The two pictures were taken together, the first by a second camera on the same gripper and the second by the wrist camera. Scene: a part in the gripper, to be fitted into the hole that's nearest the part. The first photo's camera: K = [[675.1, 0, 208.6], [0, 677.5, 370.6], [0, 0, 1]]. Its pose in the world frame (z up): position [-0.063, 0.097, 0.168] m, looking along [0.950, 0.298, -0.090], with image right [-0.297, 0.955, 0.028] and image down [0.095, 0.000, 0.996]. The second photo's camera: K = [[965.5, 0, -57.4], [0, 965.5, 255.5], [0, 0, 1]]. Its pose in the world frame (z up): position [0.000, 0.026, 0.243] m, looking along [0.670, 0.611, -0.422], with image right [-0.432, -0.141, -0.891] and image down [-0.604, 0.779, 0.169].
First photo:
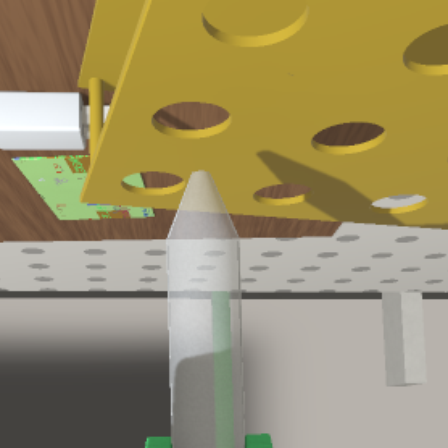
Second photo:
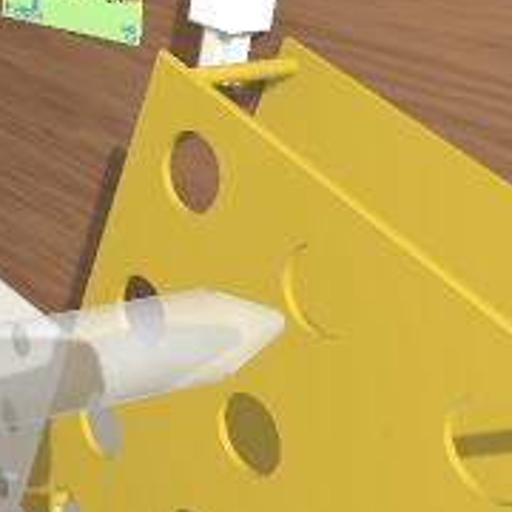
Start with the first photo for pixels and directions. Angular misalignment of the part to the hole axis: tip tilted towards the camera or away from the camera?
Towards
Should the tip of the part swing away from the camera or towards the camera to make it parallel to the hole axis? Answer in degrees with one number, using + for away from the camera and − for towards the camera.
+5
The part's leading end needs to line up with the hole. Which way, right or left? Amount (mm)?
Left, 2.0 mm
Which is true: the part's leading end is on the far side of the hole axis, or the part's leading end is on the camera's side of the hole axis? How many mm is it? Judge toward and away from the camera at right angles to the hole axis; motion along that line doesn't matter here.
Camera's side, 3.7 mm
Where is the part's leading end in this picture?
[200, 173]
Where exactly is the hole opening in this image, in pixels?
[191, 121]
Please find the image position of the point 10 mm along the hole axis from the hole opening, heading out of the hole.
[192, 158]
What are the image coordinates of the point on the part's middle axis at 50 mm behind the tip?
[206, 374]
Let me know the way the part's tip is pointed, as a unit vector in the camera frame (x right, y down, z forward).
[-0.03, -1.00, 0.00]
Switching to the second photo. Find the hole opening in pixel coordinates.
[320, 290]
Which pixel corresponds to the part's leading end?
[277, 321]
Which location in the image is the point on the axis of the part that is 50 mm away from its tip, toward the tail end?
[54, 364]
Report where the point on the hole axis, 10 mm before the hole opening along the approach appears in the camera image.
[284, 299]
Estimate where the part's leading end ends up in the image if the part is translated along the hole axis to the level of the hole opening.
[332, 306]
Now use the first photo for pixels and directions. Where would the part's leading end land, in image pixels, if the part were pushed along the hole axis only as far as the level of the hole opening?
[199, 114]
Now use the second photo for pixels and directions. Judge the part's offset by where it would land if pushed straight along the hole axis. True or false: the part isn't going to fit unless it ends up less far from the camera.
False
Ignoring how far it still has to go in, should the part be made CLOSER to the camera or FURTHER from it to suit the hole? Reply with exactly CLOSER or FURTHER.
FURTHER
